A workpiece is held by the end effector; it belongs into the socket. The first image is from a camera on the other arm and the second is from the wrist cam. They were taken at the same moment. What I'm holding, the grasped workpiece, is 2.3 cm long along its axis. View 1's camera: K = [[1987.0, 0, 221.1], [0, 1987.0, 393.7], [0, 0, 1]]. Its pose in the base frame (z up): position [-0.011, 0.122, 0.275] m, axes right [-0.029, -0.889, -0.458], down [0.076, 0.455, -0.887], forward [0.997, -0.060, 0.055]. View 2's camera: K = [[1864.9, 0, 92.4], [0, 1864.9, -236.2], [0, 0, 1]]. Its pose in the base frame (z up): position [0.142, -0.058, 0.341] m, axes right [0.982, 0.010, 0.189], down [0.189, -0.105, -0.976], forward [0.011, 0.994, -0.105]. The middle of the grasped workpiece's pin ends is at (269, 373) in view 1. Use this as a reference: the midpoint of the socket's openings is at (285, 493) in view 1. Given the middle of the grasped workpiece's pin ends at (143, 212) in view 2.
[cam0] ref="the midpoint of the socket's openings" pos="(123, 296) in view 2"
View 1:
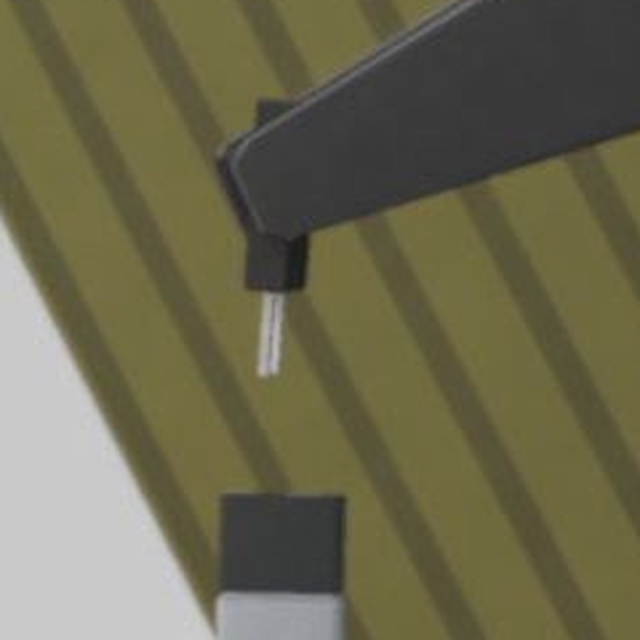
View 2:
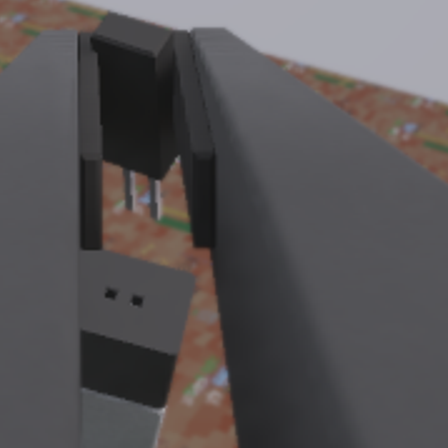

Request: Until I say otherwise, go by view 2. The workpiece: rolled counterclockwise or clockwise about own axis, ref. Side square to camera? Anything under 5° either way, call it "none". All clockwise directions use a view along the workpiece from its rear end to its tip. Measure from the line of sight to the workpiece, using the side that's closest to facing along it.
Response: Clockwise

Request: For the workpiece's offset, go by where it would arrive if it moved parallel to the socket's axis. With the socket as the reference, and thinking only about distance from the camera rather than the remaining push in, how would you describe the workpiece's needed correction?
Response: Closer to the camera

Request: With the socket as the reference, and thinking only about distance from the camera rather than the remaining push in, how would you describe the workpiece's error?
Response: Further from the camera than the target

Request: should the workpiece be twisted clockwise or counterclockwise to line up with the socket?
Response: counterclockwise

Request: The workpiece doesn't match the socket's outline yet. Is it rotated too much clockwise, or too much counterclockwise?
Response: It's rotated too much clockwise.

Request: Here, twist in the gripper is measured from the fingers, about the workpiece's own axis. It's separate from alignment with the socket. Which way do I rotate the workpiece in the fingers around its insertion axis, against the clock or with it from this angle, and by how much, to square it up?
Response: Against the clock, 28.3°

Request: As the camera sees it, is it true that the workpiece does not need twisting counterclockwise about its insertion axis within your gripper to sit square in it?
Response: No

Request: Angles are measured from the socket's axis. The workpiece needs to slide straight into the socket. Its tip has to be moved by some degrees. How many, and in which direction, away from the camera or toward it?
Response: 3.5 degrees, toward the camera.

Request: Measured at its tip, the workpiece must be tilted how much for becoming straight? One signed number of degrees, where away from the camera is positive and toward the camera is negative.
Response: -3.5°

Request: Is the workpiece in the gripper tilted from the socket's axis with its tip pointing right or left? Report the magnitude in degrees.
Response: Right, 10.5°

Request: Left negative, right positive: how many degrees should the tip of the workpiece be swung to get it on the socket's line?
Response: -10.5°
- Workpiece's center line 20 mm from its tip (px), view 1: (286, 134)
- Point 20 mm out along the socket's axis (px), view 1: (289, 256)
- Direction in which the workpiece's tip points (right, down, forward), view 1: [-0.07, 0.99, 0.14]
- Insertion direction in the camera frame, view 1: [-0.02, 1.00, -0.04]
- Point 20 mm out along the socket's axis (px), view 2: (155, 147)
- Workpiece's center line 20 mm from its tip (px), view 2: (133, 55)
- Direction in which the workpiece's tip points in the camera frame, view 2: [0.06, 0.81, 0.59]
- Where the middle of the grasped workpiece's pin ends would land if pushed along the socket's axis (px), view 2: (128, 284)
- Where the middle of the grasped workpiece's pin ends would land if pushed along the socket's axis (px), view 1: (267, 493)
